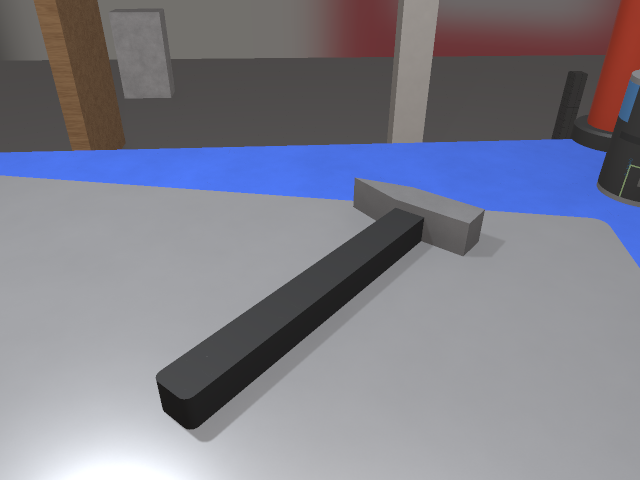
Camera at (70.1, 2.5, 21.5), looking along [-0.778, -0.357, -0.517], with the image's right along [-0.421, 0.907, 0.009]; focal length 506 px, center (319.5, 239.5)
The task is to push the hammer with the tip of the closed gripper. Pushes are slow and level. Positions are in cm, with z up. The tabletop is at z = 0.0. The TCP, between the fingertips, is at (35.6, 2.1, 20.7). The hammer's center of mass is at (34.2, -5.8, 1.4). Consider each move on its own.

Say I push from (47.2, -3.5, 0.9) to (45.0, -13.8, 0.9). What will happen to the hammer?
It slides, and turns clockwise by about 30° (seen from above).

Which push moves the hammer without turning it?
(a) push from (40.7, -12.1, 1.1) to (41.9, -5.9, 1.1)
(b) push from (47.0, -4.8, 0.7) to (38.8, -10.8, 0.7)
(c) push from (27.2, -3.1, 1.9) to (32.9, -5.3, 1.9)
(c)
